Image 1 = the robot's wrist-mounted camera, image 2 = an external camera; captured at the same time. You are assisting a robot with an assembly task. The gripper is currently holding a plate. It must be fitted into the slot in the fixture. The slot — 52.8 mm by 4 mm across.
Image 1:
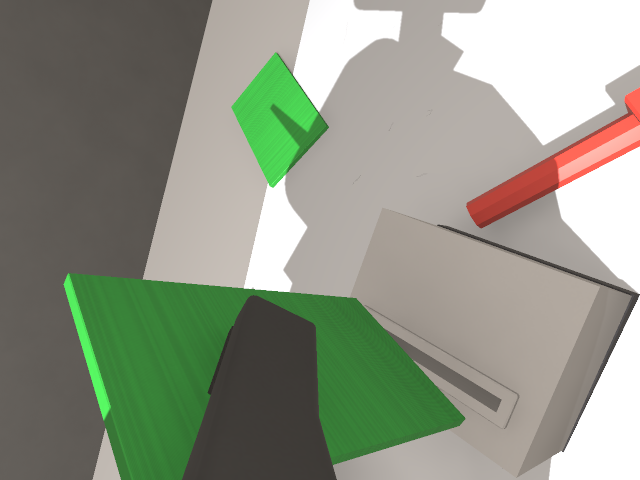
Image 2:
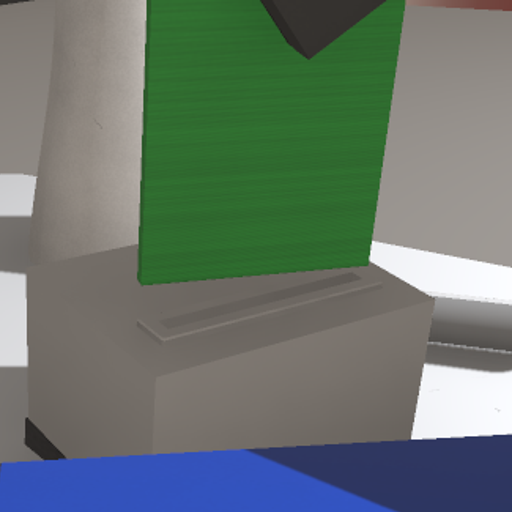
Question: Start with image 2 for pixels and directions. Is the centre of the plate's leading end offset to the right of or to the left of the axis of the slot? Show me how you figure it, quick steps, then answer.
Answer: Tip at [255, 272], slot at [265, 298]
Gap along the axis ≈ 7.0 mm
Pushed straight in, it lands at [253, 302]
Its miss has a component of 11.6 px left
Scale that way ≈ 4.59 px/mm
Offset = 11.6 / 4.59 = 2.5 mm
Answer: Left
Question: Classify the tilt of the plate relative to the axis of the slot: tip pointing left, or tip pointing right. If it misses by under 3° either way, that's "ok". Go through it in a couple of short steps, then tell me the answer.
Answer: Tip at [255, 272]
50 mm back along its center line: [276, 38]
If it were straight, that would be at [276, 38]
The difference has a component of 0.2 px left
At about 5.18 px/mm, that's 0.2 / 5.18 = 0.0 mm
Its back end leans asin(0.0 / 50) = 0° that way
Answer: ok
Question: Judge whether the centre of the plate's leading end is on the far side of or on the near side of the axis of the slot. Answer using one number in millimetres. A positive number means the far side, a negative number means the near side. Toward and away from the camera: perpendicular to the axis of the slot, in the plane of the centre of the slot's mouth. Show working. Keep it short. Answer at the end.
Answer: Image 2: tip at [255, 272], slot at [265, 298]
Image 1: tip at [402, 354], slot at [422, 358]
Let g be the gap along the axis, d the offset away from image 2's camera, and s the offset to the right in image 2
s ≈ -2.5 mm
In image 2 it looks 5.3 mm out along the axis: 0.9 g + 0.44 d = 5.3
In image 1 it looks 6.1 mm out along the axis: 0.52 g - 0.81 d - 0.28 s = 6.1
Solving: g = 7.0 mm, d = -2.2 mm
Answer: -2.2
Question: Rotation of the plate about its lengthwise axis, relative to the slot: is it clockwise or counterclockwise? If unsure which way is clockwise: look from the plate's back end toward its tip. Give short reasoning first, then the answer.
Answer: Across its tip, its midline runs from [139, 283] to [365, 263]
Matched to the slot, that would run from [152, 297] to [348, 250]
So it's rolled about 16° clockwise
Answer: Clockwise
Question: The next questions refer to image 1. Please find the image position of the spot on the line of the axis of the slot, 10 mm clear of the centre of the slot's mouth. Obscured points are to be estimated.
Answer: [405, 360]
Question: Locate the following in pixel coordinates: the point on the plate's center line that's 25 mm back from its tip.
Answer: [351, 357]
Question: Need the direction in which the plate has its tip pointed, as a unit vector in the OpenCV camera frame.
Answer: [0.69, 0.15, 0.71]
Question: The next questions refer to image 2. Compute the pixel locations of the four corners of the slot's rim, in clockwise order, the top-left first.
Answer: [157, 320], [351, 272], [363, 278], [168, 329]
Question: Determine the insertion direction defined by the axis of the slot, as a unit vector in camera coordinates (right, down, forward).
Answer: [-0.06, 0.86, 0.50]
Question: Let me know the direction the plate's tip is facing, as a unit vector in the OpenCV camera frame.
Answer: [-0.06, 0.86, 0.50]
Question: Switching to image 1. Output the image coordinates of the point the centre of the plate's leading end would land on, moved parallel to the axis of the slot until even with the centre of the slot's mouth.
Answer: [414, 354]
